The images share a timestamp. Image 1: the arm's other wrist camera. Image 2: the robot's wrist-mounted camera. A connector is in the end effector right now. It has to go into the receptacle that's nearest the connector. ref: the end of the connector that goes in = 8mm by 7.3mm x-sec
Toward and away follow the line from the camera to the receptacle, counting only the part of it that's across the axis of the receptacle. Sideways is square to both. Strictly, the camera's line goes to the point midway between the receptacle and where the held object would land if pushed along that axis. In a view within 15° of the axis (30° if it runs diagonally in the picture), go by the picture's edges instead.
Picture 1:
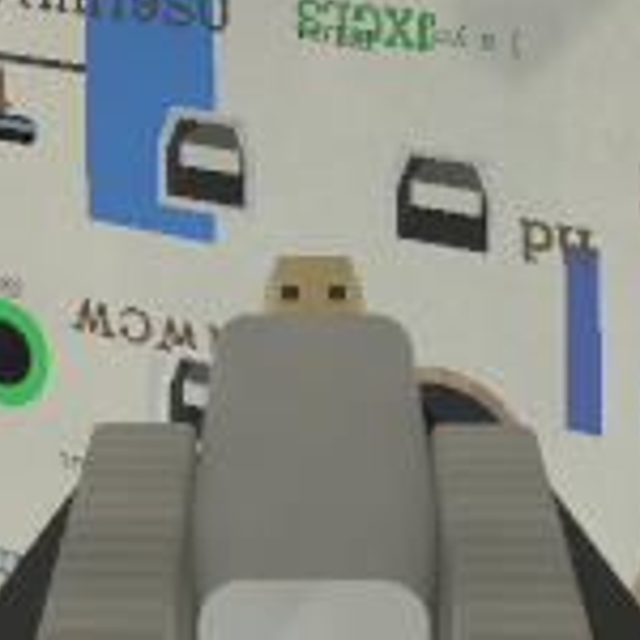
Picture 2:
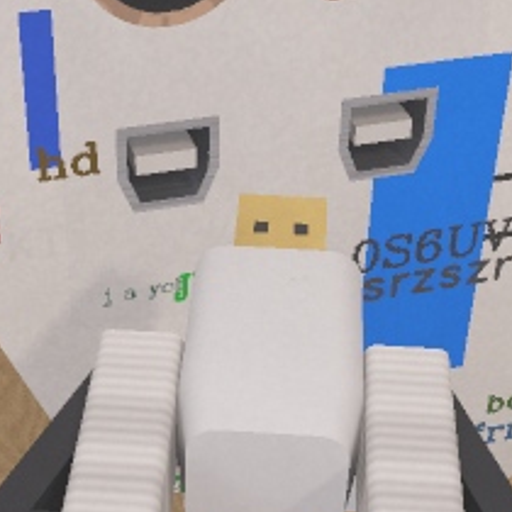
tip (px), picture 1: (313, 298)
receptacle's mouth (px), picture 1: (442, 202)
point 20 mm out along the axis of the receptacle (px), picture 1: (376, 322)
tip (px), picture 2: (281, 227)
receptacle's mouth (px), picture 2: (168, 165)
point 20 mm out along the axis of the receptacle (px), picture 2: (225, 275)
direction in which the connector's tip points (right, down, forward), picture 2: [0.06, -0.63, 0.77]
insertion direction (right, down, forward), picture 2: [-0.29, -0.62, 0.73]
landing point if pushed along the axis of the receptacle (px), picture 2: (230, 144)
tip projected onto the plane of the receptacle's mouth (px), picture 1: (373, 207)
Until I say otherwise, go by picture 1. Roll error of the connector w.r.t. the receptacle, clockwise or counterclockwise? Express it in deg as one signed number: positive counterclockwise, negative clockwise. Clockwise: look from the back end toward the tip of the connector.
0
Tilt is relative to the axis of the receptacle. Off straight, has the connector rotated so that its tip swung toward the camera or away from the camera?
Away from the camera
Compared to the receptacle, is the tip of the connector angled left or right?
Left.
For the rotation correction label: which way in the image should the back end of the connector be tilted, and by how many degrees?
Left, 18°
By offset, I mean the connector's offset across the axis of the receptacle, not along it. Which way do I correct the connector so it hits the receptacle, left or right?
right
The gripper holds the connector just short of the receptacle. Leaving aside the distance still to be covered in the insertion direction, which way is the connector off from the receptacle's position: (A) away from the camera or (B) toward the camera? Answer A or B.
A
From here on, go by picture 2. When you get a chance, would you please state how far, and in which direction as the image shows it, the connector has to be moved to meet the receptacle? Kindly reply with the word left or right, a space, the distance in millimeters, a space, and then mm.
left 6.6 mm
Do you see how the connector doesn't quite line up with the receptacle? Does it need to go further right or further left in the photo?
It needs to go further left.
